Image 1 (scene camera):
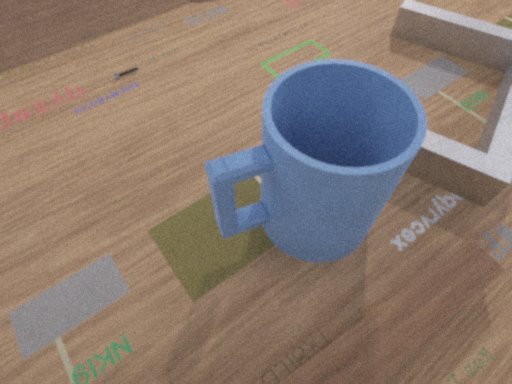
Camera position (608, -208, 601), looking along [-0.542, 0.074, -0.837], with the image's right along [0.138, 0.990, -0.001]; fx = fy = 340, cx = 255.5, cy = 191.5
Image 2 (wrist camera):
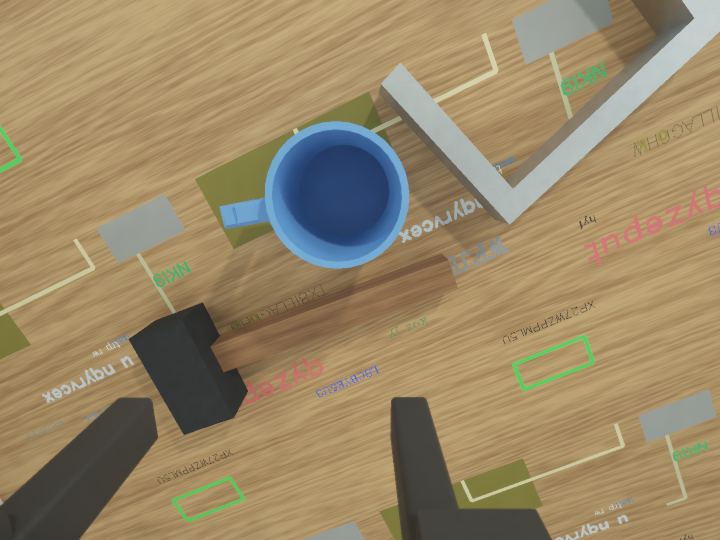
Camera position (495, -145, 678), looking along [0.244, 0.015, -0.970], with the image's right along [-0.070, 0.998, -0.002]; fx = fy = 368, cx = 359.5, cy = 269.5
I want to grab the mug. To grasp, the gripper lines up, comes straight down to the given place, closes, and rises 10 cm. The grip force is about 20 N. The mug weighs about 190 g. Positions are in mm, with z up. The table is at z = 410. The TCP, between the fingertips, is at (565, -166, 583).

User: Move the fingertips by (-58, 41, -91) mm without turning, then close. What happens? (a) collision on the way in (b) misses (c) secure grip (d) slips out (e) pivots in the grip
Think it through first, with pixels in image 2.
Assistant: Open fingertips: (330, 206) and (469, 205)
Their height above the table: 83 mm
Way in: clear.
The fingers overlap it by 5 mm from their tips.
Width at the pads: 4 mm
Once gripped, the pads press on it head-on.
Weight: about 190 g
Center of mass: (331, 195), 39 mm horizontally from the middle of where it's gripped
The pads can hold that.
Answer: c

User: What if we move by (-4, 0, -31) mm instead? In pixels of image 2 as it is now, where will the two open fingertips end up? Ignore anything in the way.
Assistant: (200, 357) and (384, 357)

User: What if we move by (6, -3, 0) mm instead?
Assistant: (147, 434) and (377, 434)
